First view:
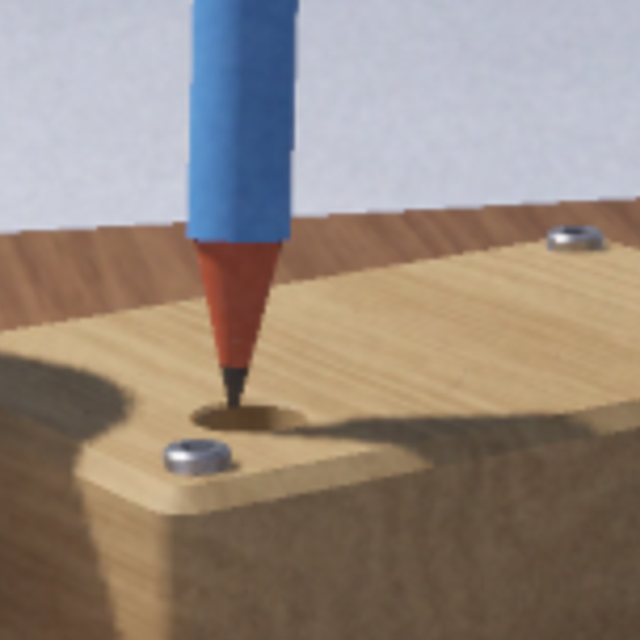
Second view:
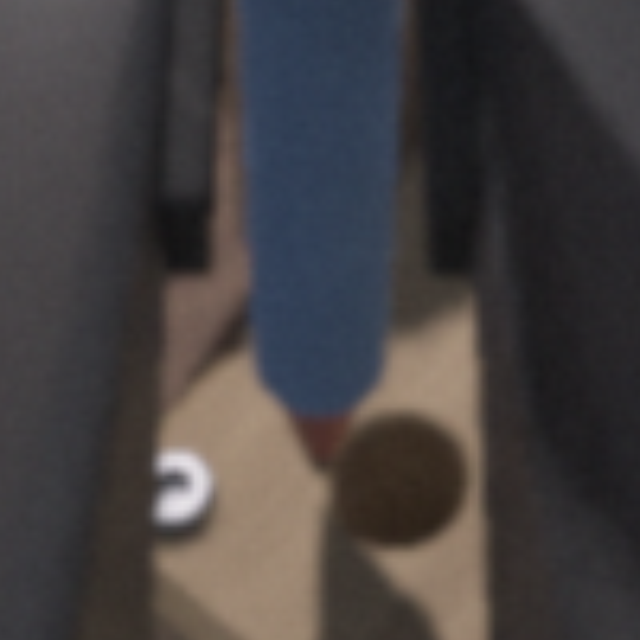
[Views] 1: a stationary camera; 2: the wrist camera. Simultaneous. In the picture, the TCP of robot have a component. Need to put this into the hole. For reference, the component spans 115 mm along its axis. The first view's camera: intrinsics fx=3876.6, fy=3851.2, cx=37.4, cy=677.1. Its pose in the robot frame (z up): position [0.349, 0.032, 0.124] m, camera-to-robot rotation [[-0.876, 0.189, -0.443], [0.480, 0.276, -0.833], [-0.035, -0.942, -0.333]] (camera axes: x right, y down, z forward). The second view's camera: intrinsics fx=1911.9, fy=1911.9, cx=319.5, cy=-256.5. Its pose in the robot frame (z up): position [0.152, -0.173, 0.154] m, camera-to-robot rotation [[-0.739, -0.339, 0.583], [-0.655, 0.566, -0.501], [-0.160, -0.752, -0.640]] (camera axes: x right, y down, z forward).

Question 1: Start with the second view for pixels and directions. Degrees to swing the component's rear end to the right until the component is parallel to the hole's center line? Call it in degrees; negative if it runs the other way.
-9

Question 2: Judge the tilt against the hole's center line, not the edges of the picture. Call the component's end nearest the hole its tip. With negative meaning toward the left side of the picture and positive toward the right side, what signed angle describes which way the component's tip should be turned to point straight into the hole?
+9°

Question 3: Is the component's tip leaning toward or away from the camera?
It's leaning away from the camera.

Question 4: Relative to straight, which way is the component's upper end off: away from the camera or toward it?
Its upper end is off toward the camera.
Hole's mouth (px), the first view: x=251, y=416
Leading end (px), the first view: x=233, y=407
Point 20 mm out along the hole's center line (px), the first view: x=246, y=155
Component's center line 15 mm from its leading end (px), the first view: x=239, y=205
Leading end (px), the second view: x=320, y=470
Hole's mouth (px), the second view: x=398, y=479
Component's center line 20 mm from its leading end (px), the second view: x=320, y=280
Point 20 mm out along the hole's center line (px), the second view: x=349, y=294
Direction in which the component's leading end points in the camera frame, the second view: [0.00, 0.76, 0.65]
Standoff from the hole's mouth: 1.9 mm
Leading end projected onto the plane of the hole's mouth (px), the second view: x=325, y=486
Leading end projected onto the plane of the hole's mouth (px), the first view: x=234, y=432

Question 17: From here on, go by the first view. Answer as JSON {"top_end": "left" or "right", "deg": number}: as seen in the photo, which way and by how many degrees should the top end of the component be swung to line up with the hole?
{"top_end": "left", "deg": 3}
